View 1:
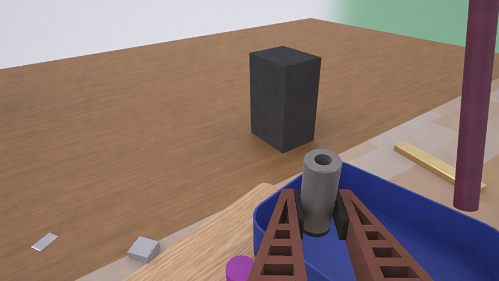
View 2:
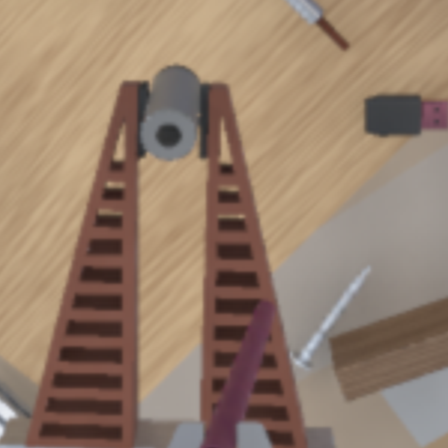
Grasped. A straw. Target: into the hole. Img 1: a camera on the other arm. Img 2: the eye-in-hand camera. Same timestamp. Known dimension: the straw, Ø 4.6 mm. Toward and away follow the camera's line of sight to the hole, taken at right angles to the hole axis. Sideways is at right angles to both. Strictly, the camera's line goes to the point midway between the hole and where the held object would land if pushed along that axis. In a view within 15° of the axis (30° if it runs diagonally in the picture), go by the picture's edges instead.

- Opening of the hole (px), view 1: [323, 159]
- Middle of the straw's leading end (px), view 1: [465, 206]
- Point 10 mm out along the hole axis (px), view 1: [326, 135]
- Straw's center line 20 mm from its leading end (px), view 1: [473, 115]
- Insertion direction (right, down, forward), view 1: [0.03, 0.81, 0.58]
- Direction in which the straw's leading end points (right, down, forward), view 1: [0.10, 0.96, 0.27]
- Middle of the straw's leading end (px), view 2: [265, 310]
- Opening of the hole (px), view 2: [168, 135]
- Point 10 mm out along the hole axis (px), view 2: [166, 152]
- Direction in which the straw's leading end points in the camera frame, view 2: [0.07, -0.23, 0.97]
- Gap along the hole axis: 16.1 mm
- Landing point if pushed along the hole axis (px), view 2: [264, 277]
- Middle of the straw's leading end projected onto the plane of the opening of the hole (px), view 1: [441, 251]
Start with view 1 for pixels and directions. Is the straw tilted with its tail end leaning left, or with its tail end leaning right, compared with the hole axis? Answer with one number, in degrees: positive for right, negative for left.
-13
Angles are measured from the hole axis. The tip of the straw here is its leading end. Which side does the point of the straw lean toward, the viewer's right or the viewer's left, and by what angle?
The viewer's right, 13°
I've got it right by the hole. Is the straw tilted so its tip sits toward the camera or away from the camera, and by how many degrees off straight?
Tip toward the camera, 16°
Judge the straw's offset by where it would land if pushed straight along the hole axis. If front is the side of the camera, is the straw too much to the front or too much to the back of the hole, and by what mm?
Too much to the front, 22.3 mm.
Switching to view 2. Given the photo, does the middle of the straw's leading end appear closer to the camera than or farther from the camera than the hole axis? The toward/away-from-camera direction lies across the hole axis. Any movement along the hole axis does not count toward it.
Farther
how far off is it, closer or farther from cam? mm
farther, 35.4 mm
